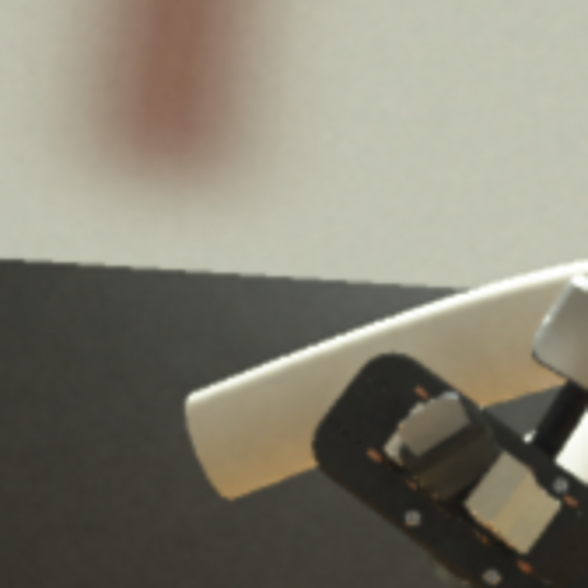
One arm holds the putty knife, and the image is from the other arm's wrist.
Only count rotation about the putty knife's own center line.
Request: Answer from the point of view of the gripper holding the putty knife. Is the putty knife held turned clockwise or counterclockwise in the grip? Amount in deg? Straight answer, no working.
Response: counterclockwise, 21°
